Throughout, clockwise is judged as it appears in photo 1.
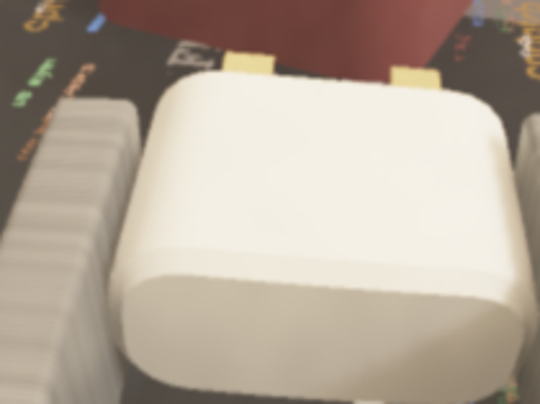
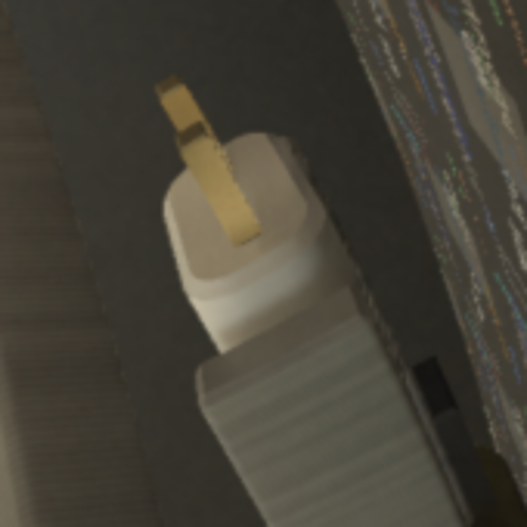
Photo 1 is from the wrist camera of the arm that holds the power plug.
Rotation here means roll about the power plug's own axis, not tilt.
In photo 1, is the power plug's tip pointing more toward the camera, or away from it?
Away
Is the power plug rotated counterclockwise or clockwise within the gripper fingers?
Clockwise
